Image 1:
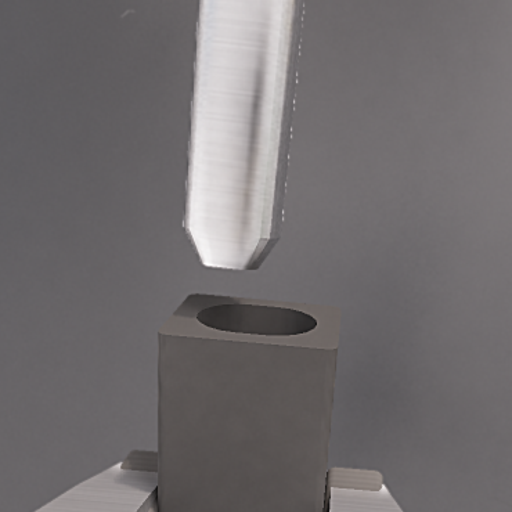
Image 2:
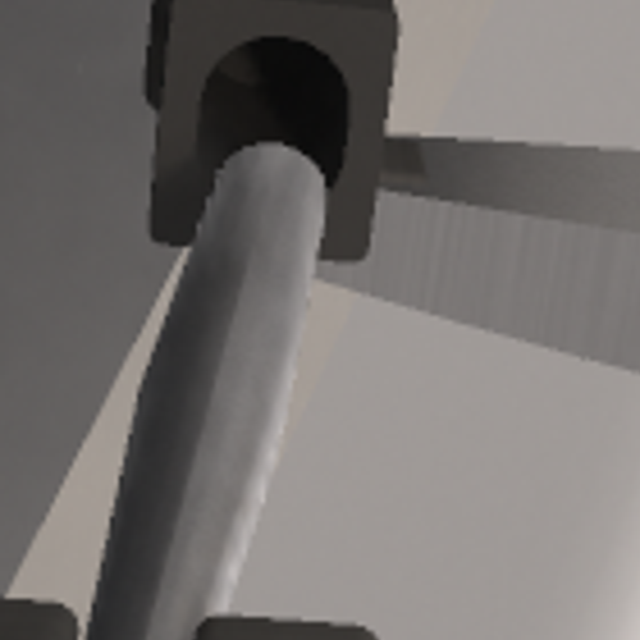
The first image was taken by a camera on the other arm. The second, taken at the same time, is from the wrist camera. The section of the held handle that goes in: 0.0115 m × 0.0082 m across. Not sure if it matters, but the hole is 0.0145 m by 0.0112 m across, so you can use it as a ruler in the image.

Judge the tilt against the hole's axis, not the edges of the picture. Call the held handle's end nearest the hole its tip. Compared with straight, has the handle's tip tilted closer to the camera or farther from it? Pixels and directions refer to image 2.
Farther from the camera.
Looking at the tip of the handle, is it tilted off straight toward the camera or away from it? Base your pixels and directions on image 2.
Away
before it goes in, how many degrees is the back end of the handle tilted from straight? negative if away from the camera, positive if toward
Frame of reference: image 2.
+3°
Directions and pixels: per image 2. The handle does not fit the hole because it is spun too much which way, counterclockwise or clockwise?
clockwise
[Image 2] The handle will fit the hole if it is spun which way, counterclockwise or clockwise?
counterclockwise
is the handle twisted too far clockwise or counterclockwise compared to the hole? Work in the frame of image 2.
clockwise
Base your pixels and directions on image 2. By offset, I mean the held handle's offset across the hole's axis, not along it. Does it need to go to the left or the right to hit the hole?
right
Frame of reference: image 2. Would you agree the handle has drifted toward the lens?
No
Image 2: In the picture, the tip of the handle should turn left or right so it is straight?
left
